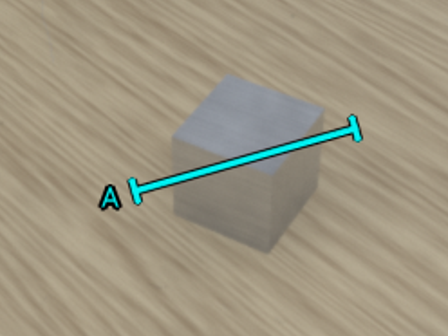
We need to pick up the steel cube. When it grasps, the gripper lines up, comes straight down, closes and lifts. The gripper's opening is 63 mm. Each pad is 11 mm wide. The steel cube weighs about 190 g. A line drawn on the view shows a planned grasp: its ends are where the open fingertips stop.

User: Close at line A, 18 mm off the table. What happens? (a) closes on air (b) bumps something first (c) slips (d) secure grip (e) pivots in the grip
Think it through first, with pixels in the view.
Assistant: Open fingertips: [135, 191] and [355, 128]
Way in: clear.
The fingers overlap it by 11 mm from their tips.
Width at the pads: 40 mm
Once gripped, the pads press on it about 10° from head-on.
Weight: about 190 g
Center of mass: [247, 163], 2 mm horizontally from the middle of where it's gripped
The pads can hold that.
Answer: d
